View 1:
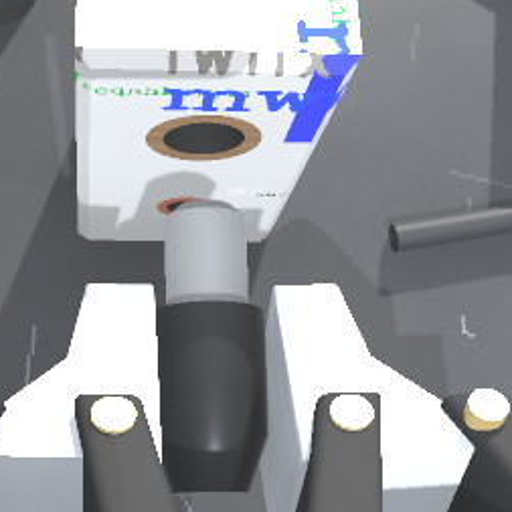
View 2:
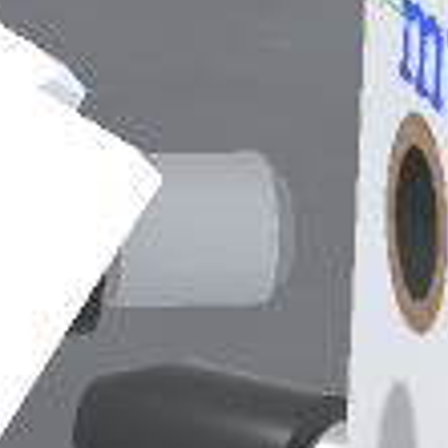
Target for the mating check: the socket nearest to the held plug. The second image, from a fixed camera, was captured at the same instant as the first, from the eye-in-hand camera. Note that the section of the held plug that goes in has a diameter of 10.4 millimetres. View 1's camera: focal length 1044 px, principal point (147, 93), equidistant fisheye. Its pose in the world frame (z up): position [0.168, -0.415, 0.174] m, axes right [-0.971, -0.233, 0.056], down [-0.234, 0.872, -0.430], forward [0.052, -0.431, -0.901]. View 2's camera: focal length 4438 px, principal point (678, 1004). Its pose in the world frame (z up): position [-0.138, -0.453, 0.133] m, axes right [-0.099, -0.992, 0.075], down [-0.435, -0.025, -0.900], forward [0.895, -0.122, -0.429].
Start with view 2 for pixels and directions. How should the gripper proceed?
It's lined up and straight, so guide it straight in.
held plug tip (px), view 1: (205, 208)
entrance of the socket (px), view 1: (203, 138)
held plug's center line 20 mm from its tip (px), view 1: (208, 361)
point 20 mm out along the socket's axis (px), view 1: (207, 285)
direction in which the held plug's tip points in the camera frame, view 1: [0.00, -0.90, 0.43]
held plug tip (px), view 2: (281, 227)
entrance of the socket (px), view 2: (416, 223)
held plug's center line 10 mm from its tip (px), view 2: (139, 230)
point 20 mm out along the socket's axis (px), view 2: (136, 229)
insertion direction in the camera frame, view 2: [0.94, -0.08, 0.33]
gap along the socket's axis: 9.8 mm
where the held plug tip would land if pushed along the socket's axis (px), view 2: (416, 224)
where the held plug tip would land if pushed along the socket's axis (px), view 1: (203, 139)

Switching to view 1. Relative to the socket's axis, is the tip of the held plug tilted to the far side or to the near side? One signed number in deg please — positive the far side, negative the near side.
0.0
